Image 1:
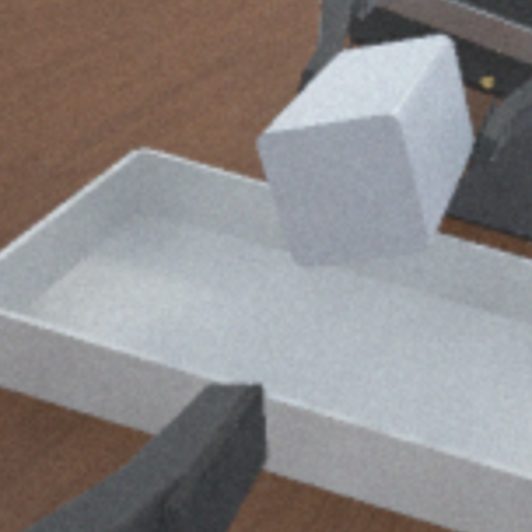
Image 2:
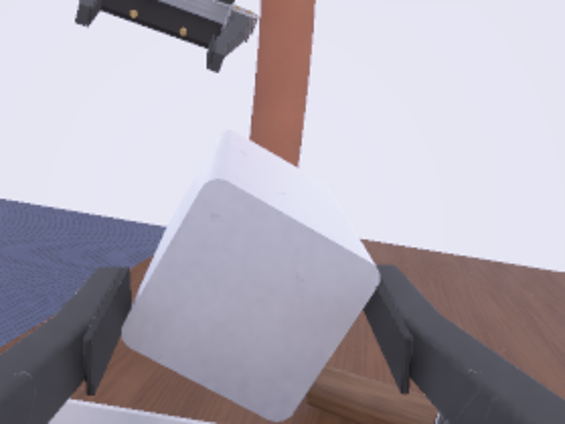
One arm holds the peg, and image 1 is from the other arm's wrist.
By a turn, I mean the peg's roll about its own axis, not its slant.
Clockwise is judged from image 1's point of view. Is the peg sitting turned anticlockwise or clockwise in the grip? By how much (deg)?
30° anticlockwise
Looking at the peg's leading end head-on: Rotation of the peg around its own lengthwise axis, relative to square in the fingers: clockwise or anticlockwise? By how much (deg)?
30° anticlockwise
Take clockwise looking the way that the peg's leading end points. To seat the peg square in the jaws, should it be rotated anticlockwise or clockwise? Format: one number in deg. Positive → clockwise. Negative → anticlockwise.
-30
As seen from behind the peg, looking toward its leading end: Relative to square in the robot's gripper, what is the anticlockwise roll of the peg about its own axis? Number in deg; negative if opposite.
-30
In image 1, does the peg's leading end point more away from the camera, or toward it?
Toward
